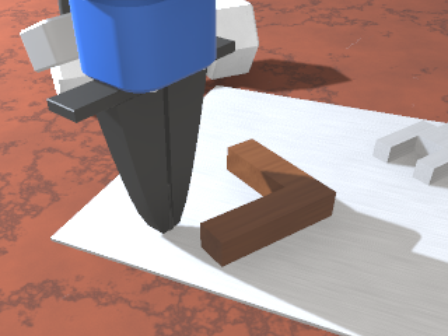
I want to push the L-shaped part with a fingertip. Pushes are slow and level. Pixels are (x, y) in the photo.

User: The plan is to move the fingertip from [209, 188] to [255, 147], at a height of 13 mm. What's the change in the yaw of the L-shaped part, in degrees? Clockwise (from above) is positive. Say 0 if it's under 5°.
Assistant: 25
